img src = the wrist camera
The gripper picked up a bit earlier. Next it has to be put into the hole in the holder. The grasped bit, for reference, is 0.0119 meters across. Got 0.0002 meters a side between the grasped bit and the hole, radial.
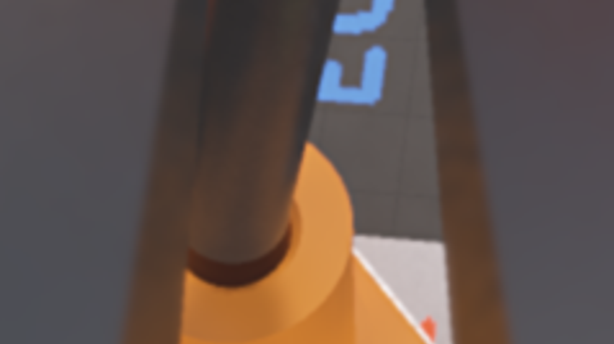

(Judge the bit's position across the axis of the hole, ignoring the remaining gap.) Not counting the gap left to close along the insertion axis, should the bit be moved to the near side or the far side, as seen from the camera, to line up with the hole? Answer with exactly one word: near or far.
far
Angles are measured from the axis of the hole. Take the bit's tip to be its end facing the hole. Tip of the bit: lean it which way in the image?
Right
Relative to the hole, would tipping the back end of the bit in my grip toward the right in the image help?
No
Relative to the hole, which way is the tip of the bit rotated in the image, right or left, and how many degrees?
Left, 9 degrees
